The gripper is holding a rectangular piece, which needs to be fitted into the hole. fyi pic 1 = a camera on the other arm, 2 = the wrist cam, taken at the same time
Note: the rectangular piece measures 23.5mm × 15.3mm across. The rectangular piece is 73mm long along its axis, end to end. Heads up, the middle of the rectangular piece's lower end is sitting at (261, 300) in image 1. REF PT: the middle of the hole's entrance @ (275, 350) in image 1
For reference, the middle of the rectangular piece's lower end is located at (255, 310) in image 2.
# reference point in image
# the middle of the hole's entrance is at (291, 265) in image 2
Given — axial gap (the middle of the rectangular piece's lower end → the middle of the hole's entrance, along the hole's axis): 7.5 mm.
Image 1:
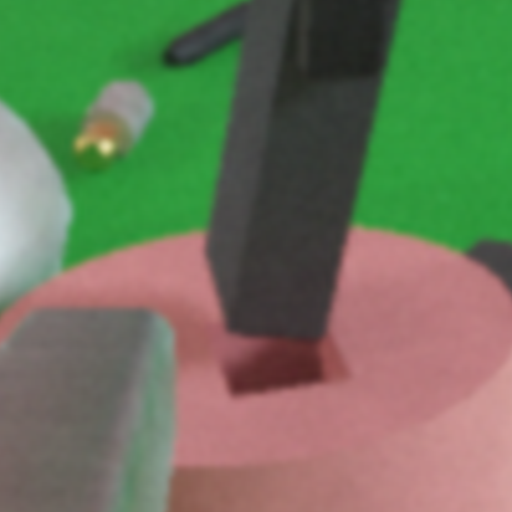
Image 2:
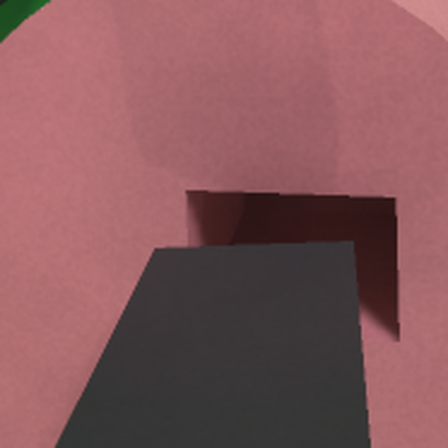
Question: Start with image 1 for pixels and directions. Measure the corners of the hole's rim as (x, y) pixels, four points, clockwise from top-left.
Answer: (203, 324), (317, 306), (352, 378), (231, 398)
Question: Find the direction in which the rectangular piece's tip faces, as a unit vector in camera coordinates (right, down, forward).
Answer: [-0.19, 0.81, 0.55]
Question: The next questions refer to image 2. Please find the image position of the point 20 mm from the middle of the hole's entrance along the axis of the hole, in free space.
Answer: (255, 378)
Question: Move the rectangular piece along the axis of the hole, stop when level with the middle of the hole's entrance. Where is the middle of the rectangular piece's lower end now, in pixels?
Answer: (268, 272)
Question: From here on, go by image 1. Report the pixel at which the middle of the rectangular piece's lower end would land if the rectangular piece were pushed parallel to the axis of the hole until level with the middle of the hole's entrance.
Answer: (265, 343)
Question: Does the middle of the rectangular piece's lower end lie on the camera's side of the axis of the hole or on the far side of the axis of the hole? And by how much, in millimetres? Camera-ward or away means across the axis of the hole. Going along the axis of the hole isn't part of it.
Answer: Far side, 3 mm
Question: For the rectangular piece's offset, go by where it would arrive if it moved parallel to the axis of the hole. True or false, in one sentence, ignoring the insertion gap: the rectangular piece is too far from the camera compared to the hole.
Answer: True, it is too far from the camera.
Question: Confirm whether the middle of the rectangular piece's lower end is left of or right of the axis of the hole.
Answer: Left
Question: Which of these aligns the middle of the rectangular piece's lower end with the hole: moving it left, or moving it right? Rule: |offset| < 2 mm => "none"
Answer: none
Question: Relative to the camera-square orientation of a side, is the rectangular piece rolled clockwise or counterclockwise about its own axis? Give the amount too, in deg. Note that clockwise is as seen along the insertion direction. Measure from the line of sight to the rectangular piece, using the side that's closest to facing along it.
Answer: Counterclockwise, 16°
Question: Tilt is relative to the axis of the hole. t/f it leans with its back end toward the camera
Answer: true
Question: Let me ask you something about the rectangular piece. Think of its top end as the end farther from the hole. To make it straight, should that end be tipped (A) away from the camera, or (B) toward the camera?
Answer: A
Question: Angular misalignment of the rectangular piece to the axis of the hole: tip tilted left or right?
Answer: Left
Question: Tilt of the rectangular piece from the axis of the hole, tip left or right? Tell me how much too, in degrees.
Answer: Left, 15°
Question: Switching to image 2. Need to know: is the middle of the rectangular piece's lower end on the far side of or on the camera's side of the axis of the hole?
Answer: Far side
